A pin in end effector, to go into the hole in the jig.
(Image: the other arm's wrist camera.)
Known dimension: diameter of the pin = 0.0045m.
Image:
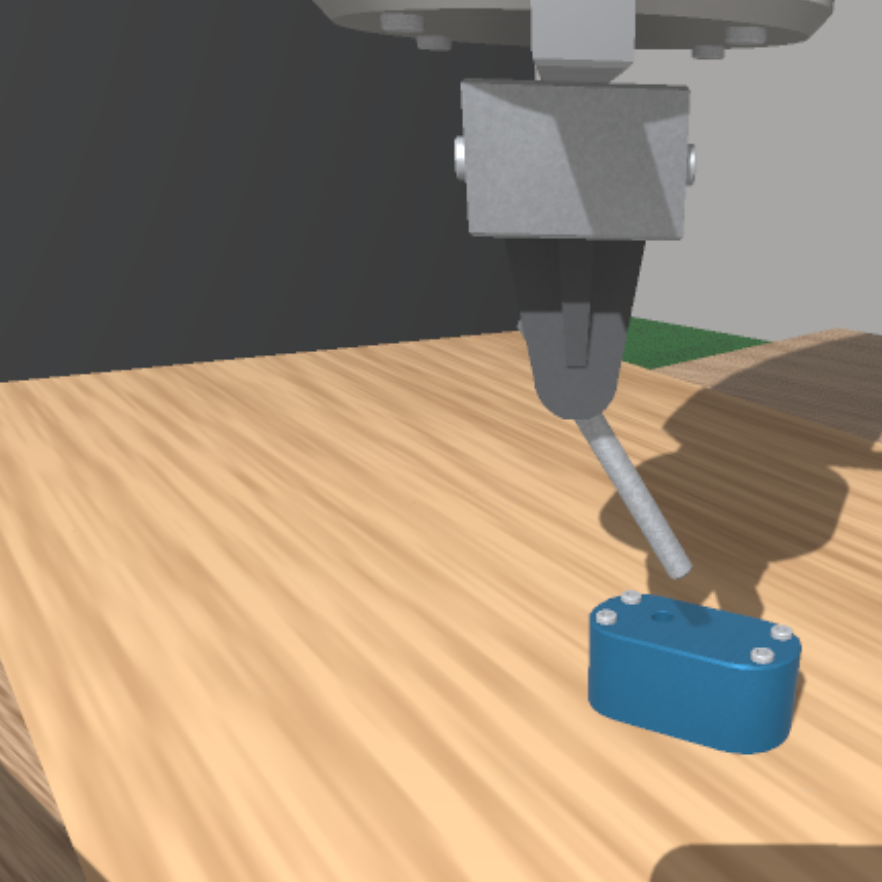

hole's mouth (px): x=662, y=616
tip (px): x=682, y=573
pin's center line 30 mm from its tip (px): x=594, y=427
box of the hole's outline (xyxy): [651, 611, 673, 621]
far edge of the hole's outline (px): x=662, y=611
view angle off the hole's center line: 64°
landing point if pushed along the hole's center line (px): x=676, y=671
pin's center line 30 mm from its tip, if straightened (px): x=692, y=400
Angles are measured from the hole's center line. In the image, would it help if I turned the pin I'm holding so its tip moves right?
No
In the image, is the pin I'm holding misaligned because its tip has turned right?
Yes
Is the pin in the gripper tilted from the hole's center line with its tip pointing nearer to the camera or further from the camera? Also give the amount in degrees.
further, 4°
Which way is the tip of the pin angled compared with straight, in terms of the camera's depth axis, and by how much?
Away from the camera, 4°
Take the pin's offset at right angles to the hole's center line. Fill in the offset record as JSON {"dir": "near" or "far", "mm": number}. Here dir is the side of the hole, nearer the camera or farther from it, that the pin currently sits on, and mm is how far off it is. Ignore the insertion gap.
{"dir": "near", "mm": 24}
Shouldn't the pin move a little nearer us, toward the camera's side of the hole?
No
